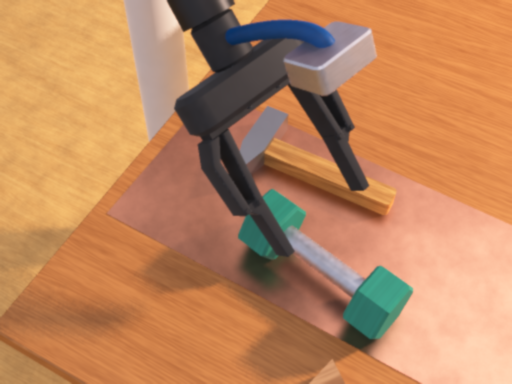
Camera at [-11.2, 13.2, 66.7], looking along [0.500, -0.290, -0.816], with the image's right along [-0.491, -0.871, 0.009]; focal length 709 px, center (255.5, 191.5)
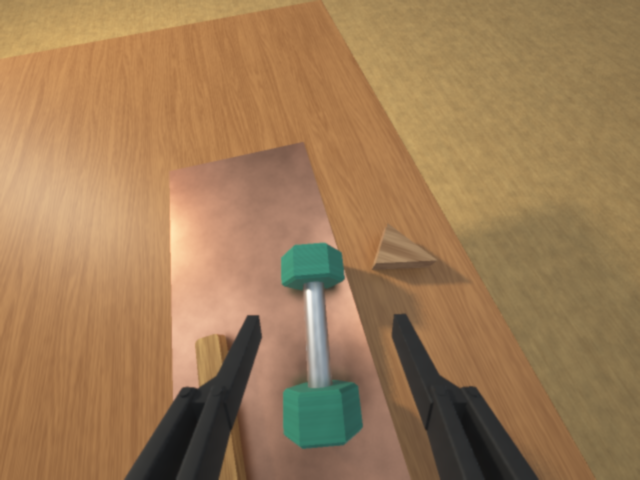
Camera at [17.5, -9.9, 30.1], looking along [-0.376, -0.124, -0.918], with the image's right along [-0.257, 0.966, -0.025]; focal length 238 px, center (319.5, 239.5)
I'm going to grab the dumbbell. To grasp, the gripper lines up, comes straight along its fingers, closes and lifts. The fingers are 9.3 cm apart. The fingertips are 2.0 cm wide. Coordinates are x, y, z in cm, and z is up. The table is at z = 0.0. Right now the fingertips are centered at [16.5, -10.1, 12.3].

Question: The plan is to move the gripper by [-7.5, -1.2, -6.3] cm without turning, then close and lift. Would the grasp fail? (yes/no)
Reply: yes

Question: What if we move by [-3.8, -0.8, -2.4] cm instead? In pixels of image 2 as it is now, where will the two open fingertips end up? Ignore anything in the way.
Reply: [273, 280] and [381, 279]

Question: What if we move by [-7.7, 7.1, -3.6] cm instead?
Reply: [370, 264] and [470, 263]
